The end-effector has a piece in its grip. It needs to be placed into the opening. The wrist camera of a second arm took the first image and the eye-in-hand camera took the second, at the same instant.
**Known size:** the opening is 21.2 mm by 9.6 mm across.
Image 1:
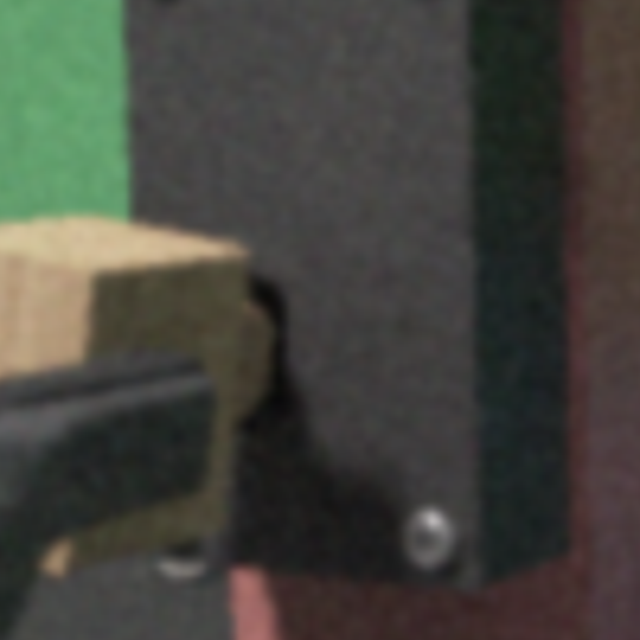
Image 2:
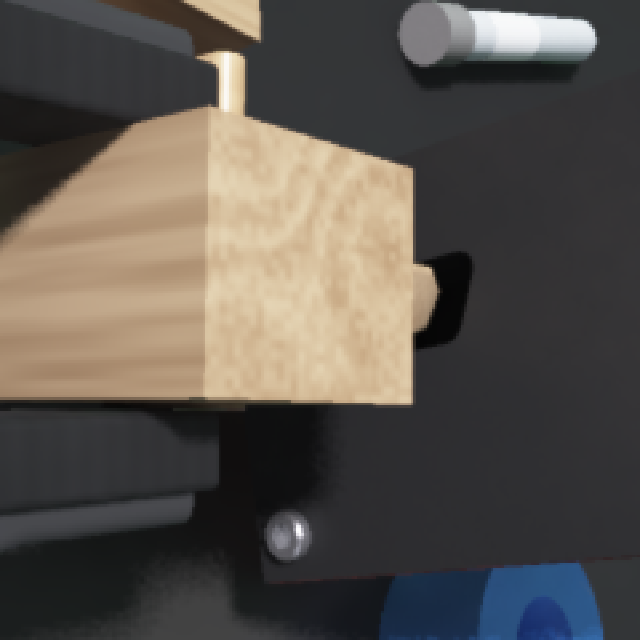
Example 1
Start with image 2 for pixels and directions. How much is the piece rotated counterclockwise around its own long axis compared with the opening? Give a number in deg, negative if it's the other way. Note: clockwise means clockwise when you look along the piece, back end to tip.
-9
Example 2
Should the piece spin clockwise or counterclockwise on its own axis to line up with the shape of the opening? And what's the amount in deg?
Counterclockwise, 9 degrees
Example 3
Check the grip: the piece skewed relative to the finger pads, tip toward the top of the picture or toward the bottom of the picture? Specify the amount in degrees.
Down, 2 degrees
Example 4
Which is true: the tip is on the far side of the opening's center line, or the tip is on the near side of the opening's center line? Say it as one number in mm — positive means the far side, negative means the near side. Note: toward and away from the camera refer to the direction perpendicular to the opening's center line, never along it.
0
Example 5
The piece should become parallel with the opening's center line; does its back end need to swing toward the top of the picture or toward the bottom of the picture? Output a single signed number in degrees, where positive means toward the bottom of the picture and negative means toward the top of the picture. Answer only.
2
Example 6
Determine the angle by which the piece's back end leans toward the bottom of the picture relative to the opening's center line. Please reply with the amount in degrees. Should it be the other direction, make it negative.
-2
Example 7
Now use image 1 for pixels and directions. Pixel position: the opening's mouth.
[253, 351]
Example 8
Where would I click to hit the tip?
[252, 353]
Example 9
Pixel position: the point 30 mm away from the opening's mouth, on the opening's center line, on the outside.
[91, 384]
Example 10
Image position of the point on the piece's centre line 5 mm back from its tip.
[225, 358]
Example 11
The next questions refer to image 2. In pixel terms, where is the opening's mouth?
[398, 311]
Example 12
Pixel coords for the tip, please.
[395, 311]
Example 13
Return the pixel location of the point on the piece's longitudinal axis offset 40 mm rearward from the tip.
[107, 271]
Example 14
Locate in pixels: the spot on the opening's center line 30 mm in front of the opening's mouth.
[200, 296]
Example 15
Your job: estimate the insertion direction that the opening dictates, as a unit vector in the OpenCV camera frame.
[0.61, 0.00, 0.79]
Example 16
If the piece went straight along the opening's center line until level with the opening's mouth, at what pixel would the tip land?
[396, 311]
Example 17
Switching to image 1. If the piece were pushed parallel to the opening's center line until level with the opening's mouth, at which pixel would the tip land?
[253, 353]
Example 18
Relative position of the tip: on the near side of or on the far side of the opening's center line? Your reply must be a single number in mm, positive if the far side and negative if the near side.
0
